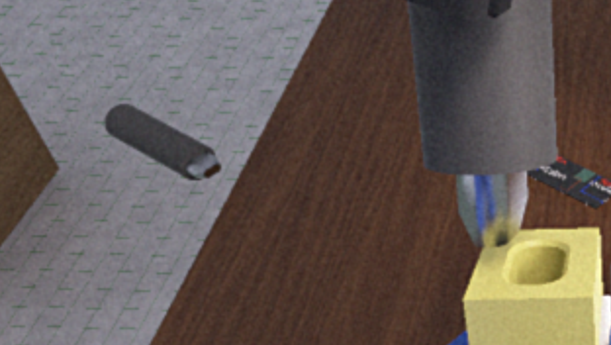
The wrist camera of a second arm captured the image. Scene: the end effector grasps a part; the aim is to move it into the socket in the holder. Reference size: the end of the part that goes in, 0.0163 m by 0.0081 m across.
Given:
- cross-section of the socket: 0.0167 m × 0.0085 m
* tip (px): (496, 237)
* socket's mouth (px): (537, 261)
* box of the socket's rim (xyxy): [507, 241, 565, 283]
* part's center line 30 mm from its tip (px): (482, 36)
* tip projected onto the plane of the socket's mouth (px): (498, 259)

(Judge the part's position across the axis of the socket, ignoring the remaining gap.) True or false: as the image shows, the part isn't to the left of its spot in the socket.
False

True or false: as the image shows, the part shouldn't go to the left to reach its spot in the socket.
True

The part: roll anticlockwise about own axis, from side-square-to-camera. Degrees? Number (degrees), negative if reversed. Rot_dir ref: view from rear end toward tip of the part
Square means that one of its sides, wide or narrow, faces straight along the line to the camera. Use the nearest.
-19

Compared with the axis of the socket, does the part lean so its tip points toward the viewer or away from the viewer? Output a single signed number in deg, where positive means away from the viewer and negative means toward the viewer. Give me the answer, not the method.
-6

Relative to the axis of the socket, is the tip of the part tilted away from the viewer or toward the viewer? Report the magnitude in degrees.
toward, 6°

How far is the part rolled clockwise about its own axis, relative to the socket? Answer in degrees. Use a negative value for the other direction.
10

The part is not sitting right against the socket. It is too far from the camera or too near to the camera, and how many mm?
Too far from the camera, by 1.9 mm.
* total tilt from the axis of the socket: 6°
